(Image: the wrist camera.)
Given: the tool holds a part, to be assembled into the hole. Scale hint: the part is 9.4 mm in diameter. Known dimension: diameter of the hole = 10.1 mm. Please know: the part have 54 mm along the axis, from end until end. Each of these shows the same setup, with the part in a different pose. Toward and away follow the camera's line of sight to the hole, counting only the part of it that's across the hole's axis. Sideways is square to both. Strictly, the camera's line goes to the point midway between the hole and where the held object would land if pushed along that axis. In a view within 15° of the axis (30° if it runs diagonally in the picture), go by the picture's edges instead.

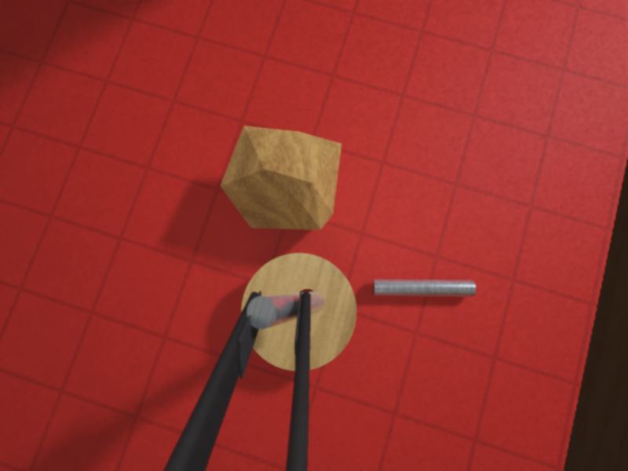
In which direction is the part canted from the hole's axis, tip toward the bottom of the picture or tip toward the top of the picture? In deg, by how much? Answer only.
Down, 1.4°

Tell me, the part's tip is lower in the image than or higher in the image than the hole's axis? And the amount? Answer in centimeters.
Lower, 0.01 cm

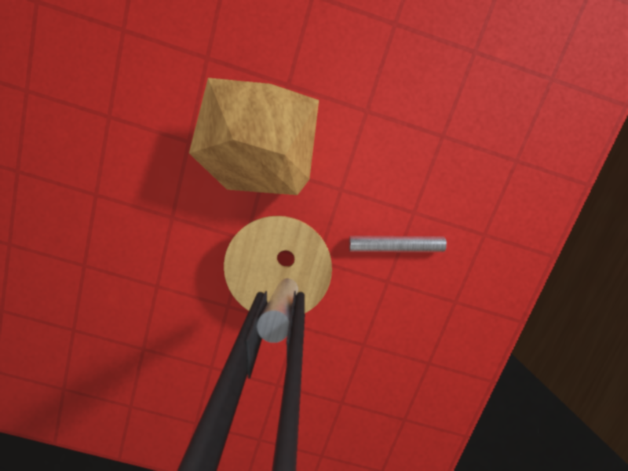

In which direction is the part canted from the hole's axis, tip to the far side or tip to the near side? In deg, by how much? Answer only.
Far side, 10.0°

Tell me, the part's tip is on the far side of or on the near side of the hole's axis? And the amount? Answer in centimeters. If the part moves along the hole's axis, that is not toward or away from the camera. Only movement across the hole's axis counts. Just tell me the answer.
Far side, 0.36 cm

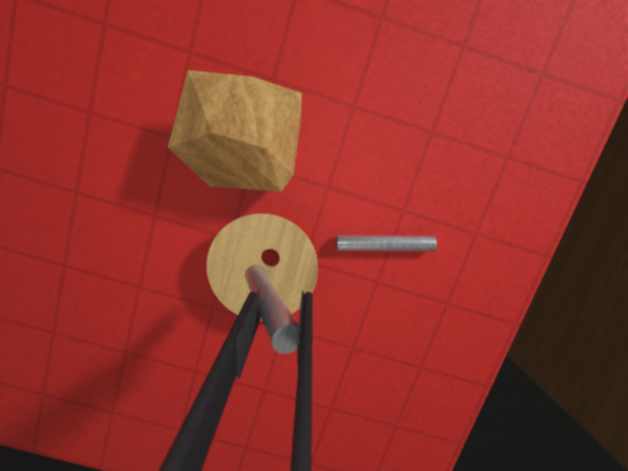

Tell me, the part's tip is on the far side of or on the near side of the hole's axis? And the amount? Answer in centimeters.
Far side, 0.16 cm
